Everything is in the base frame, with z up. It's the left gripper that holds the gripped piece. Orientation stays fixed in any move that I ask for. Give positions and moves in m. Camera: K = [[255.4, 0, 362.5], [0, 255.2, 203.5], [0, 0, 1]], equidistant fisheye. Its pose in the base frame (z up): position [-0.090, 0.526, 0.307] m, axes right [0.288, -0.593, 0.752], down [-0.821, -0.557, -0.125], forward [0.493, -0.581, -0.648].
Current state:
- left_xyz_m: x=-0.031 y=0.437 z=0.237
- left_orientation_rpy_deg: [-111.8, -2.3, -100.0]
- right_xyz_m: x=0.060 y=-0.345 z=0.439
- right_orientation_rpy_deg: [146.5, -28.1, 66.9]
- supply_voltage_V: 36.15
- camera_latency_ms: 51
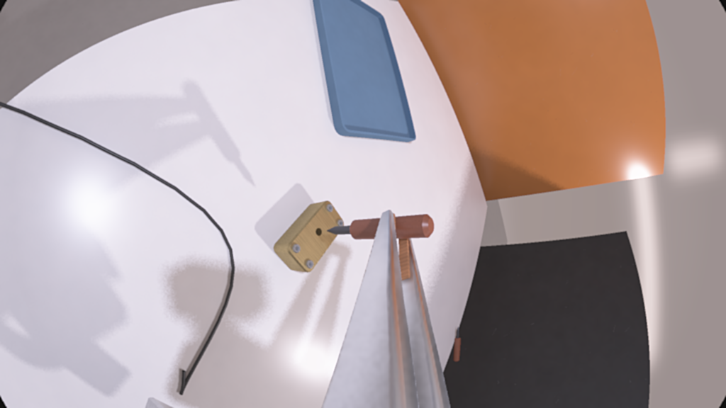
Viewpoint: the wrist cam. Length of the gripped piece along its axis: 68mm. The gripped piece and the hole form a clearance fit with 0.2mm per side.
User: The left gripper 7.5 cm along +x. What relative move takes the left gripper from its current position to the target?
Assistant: x=0.075 y=0.000 z=0.000

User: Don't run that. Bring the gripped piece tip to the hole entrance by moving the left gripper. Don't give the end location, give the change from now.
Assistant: x=0.005 y=-0.008 z=-0.020
